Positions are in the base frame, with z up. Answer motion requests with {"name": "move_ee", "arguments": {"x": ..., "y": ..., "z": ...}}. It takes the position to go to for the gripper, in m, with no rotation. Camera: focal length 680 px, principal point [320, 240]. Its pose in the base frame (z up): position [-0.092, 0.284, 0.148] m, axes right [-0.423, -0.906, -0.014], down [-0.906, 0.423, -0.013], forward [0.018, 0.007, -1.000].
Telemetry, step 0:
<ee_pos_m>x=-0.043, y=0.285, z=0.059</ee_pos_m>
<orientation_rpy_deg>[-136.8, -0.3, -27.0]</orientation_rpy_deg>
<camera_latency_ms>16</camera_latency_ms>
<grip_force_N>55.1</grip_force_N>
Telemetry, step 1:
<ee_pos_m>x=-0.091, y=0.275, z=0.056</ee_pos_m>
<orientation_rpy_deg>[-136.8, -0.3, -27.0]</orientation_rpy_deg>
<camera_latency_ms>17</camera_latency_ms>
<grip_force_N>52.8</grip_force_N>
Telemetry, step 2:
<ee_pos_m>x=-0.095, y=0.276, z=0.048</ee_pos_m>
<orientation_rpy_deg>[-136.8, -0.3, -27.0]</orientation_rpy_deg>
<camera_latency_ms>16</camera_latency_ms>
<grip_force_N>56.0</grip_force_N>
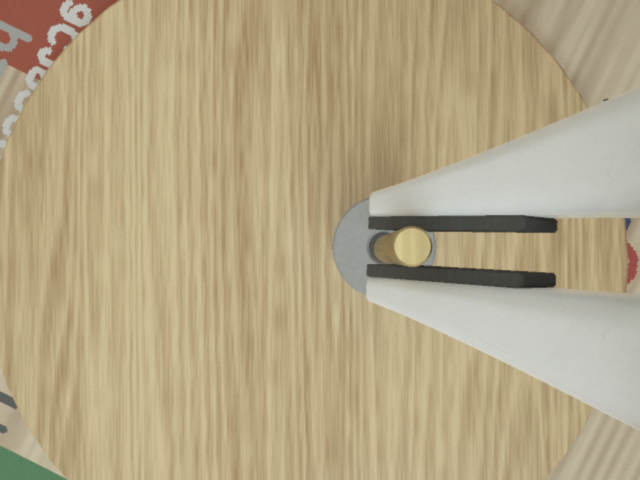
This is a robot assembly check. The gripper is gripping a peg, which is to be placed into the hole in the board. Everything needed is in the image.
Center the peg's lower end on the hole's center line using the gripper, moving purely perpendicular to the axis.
{"name": "move_ee", "arguments": {"x": -0.095, "y": 0.276, "z": 0.048}}
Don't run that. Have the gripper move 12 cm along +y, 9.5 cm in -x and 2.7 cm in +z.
{"name": "move_ee", "arguments": {"x": -0.190, "y": 0.396, "z": 0.075}}
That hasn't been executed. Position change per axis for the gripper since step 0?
x=-0.052, y=-0.009, z=-0.011
